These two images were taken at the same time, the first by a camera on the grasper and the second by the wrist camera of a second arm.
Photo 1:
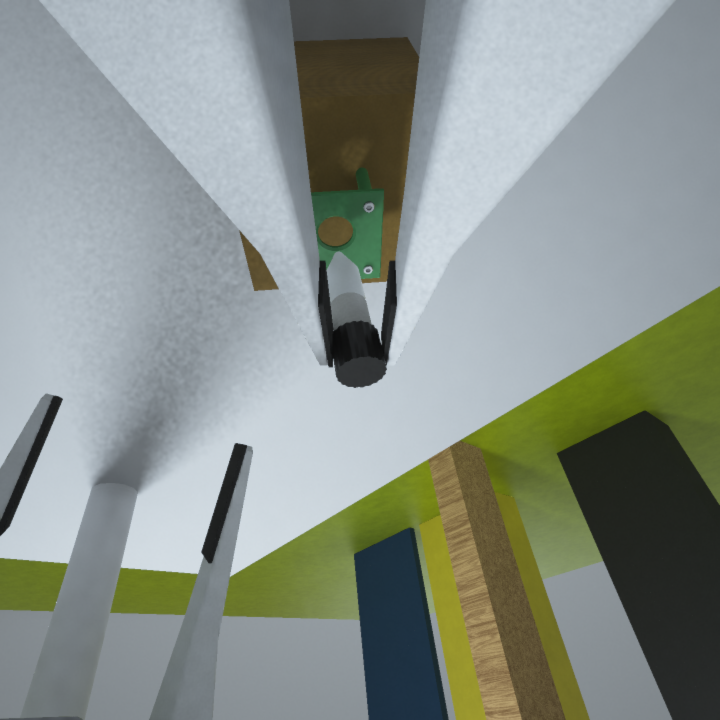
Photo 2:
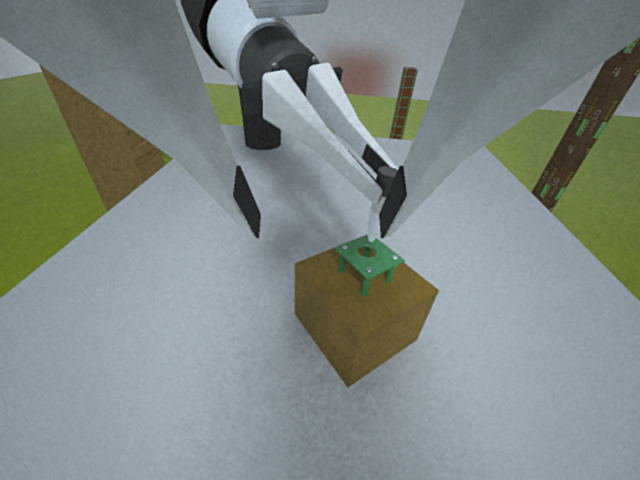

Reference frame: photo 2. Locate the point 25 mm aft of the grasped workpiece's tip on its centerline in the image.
(378, 212)
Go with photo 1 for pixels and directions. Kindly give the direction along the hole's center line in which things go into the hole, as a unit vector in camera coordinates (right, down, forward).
[-0.10, -0.77, 0.63]
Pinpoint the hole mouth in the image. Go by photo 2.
(366, 250)
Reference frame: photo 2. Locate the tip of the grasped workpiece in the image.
(370, 240)
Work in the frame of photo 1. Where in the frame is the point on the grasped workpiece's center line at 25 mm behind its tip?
(347, 301)
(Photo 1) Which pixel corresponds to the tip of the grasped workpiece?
(338, 254)
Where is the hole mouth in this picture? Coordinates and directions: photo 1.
(335, 233)
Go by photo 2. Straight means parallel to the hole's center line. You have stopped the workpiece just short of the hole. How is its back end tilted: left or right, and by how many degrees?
Right, 4°
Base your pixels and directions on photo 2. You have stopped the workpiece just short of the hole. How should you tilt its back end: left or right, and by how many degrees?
Left, 4°
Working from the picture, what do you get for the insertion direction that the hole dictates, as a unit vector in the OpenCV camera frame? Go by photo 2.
[-0.05, 0.79, 0.61]
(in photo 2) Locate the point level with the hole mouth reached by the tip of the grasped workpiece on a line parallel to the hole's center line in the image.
(368, 251)
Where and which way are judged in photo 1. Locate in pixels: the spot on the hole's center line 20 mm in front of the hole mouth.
(339, 266)
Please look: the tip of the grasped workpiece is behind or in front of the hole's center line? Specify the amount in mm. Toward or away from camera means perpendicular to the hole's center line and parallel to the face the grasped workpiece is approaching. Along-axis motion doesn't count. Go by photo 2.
1 mm in front
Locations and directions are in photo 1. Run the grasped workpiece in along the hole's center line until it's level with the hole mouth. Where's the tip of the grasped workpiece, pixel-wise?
(336, 237)
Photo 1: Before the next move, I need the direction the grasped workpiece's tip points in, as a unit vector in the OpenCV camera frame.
[-0.15, -0.79, 0.59]
